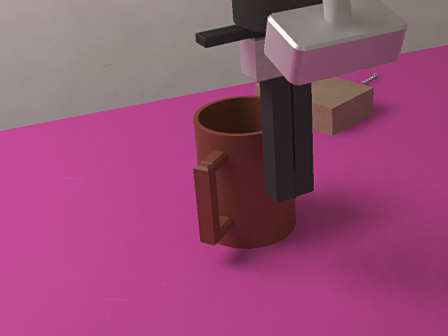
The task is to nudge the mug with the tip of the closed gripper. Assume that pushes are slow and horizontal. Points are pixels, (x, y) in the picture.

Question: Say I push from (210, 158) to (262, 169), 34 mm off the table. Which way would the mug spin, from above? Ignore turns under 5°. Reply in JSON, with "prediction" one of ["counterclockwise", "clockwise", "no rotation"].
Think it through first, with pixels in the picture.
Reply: In the picture, it goes mostly right.
The center of mass is at (243, 181). Projected to the push's height, it's at (243, 188).
The push's line passes above the center of mass.
Pushing right, above the center of mass, turns it clockwise.
Answer: {"prediction": "clockwise"}
